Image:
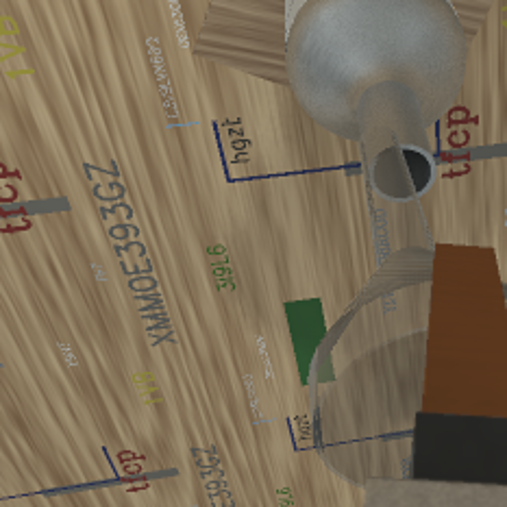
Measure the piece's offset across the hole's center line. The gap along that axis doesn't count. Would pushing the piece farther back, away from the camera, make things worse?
No
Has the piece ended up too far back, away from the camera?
No
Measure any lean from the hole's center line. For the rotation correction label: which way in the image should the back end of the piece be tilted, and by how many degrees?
Left, 2°
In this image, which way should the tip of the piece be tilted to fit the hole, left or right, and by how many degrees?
Right, 2 degrees
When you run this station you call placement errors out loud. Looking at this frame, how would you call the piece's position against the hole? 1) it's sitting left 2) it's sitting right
1
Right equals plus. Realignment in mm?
4.4 mm
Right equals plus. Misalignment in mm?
-4.4 mm
